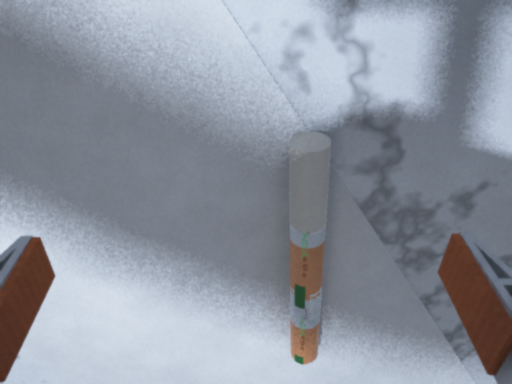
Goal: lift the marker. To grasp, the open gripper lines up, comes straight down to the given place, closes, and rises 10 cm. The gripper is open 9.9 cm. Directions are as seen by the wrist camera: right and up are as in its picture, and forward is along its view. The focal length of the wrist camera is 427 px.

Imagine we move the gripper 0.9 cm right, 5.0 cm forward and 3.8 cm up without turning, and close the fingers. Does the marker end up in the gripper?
No

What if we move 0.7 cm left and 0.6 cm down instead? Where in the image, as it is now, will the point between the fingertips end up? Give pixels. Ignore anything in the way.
(219, 279)

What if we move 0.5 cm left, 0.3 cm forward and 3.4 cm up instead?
(229, 122)

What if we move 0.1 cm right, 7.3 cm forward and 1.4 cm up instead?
(252, 195)
